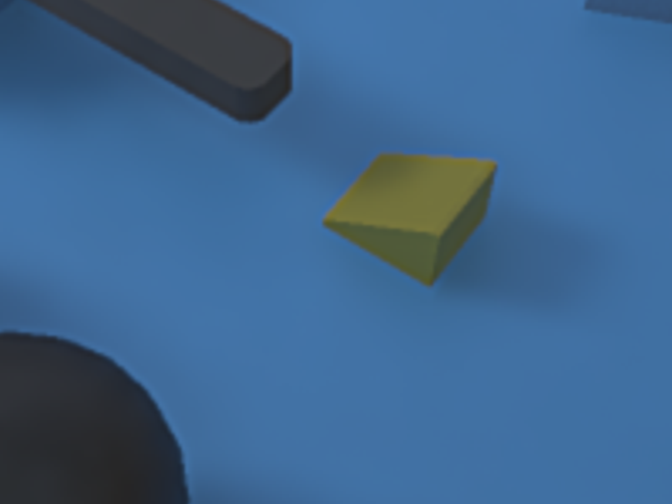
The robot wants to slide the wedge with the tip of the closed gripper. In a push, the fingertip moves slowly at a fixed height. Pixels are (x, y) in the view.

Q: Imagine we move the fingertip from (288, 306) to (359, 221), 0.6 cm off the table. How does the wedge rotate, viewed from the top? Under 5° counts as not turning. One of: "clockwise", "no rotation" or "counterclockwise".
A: clockwise
